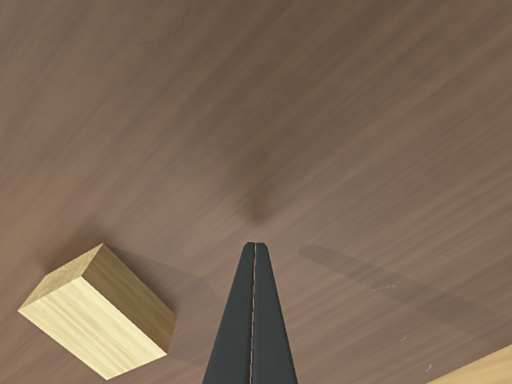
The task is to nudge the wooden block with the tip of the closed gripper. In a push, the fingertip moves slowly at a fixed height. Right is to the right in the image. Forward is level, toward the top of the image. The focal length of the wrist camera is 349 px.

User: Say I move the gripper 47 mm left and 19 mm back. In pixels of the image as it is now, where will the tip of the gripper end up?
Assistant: [103, 294]

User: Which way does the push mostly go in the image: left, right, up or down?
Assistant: left

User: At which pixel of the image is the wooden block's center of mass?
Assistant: [105, 314]

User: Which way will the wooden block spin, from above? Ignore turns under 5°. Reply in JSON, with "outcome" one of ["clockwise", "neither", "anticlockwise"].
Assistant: {"outcome": "anticlockwise"}

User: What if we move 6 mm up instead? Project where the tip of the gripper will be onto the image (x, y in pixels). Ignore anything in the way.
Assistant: [255, 259]

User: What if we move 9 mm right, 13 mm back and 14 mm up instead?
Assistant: [288, 321]

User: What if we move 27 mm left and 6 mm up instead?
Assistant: [154, 258]
